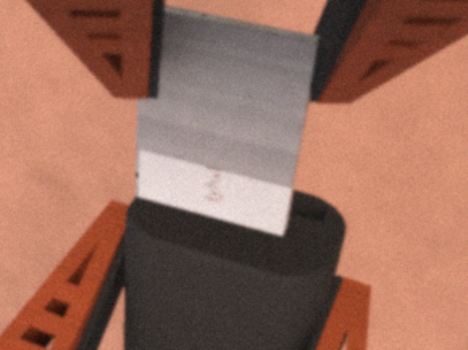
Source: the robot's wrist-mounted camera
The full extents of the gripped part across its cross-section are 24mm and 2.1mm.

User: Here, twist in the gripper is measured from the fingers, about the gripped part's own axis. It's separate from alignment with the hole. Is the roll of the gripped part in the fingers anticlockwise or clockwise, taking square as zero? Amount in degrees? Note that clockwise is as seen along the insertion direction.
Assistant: clockwise, 21.4 degrees
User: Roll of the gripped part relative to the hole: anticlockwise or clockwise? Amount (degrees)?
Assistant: anticlockwise, 1.2 degrees
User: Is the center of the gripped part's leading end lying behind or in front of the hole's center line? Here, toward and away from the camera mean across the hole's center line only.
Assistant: in front
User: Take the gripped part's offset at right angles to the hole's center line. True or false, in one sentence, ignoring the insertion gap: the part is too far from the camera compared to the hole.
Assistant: False, it is not too far from the camera.
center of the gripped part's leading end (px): (209, 212)
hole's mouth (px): (252, 195)
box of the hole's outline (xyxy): [177, 169, 328, 222]
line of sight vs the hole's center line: 52.2 degrees
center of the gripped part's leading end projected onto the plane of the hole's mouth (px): (206, 239)
